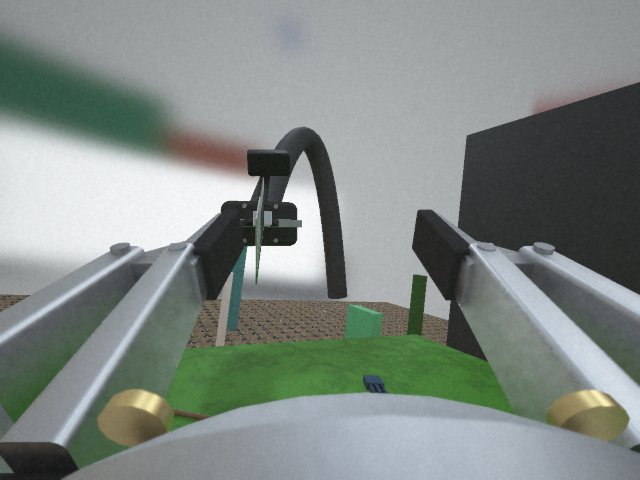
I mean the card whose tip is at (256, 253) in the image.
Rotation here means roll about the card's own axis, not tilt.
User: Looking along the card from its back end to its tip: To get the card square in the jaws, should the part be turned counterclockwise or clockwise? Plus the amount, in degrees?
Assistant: 0 deg
